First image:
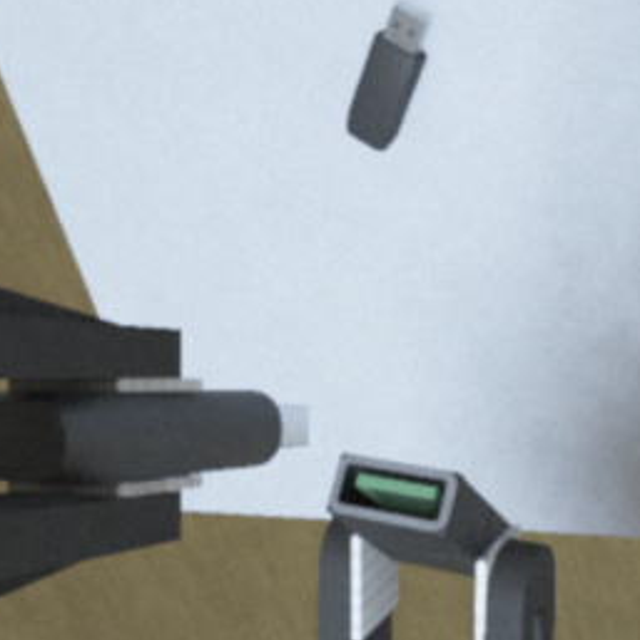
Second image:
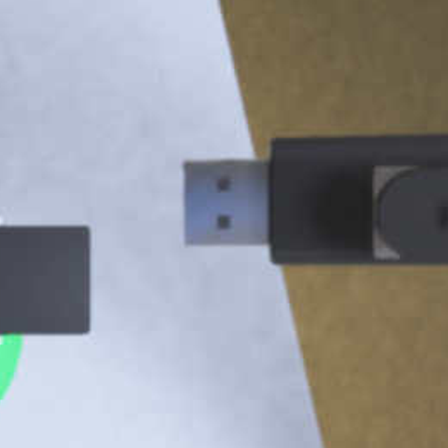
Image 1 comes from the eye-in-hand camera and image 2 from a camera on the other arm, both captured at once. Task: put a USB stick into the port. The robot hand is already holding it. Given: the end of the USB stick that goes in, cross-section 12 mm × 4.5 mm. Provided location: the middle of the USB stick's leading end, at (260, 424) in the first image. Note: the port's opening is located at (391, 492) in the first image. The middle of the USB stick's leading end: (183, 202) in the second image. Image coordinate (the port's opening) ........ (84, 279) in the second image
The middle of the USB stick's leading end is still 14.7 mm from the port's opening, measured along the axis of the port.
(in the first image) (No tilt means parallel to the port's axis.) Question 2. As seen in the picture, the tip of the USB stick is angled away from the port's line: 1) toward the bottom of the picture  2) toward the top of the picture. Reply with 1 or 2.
2
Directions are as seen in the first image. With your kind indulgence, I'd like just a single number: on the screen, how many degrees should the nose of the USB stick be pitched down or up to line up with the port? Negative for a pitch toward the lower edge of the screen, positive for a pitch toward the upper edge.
-19°
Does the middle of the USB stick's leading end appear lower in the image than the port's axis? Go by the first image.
no
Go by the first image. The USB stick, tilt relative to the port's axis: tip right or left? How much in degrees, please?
6° right
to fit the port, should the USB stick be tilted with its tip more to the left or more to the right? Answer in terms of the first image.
left
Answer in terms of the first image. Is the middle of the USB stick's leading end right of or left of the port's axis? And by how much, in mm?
9.8 mm left
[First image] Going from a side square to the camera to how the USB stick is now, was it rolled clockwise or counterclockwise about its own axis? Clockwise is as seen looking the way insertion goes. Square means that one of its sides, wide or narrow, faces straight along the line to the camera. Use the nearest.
clockwise
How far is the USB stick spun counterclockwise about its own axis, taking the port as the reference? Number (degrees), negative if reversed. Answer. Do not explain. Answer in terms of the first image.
8
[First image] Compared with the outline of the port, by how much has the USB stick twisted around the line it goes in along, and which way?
Anticlockwise, 8°.
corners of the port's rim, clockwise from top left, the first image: (347, 462), (448, 480), (438, 522), (336, 503)
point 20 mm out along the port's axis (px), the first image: (329, 438)
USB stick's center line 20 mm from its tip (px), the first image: (167, 429)
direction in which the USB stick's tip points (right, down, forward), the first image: [0.52, 0.01, 0.86]
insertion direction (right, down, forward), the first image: [0.44, 0.35, 0.82]
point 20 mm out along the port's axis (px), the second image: (222, 278)
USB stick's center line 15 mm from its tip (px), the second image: (291, 201)
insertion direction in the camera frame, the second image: [-0.99, 0.00, -0.13]
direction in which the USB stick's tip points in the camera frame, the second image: [-0.98, 0.00, 0.22]
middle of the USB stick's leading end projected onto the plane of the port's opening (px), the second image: (82, 201)
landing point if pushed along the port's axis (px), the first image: (309, 463)
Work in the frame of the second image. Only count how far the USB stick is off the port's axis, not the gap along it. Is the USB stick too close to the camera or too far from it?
Too far
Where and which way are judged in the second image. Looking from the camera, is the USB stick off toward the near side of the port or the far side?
Far side
